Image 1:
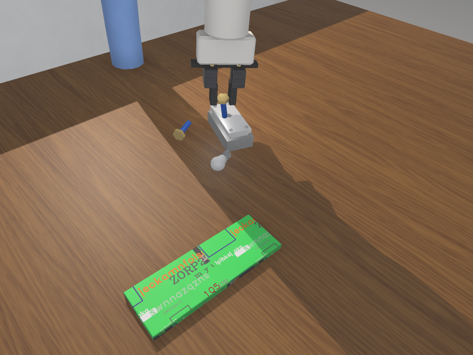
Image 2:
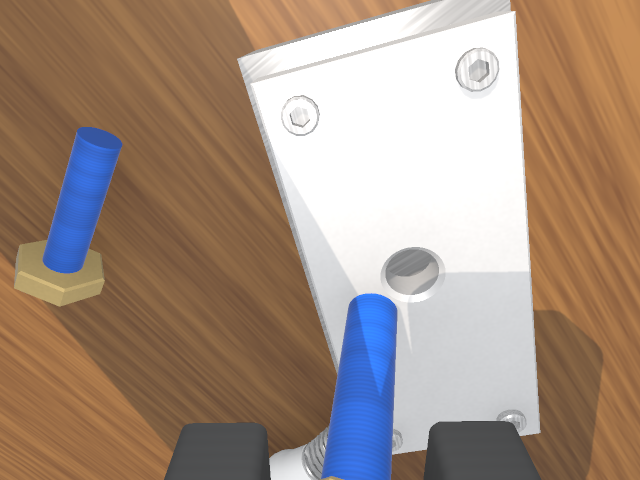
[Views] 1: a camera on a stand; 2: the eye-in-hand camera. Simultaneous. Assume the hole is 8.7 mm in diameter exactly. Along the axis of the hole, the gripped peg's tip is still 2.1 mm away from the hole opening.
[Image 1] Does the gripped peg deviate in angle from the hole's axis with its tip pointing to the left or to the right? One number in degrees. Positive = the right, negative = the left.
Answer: 6
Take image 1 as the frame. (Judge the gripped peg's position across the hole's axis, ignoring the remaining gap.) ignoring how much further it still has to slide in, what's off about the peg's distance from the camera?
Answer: it's too close
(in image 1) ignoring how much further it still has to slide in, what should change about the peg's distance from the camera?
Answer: make it farther
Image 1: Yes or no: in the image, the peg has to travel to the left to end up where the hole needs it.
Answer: No
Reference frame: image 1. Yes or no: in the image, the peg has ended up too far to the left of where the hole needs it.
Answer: Yes
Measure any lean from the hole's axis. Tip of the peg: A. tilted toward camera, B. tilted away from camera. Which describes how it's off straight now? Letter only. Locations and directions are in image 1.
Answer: B
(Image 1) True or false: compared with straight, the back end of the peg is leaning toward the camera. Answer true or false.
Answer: true
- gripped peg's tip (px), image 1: [224, 116]
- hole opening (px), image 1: [228, 115]
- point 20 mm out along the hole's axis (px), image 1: [229, 103]
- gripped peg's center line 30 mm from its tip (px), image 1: [222, 100]
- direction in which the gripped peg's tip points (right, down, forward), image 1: [0.06, 0.58, 0.82]
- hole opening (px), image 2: [412, 275]
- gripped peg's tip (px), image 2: [372, 311]
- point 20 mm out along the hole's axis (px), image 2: [438, 361]
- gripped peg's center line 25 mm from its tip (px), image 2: [357, 463]
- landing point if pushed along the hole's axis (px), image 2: [371, 303]
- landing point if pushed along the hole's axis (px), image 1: [224, 117]
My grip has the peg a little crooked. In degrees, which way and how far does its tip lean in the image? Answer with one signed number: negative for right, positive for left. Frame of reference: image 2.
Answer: -10°
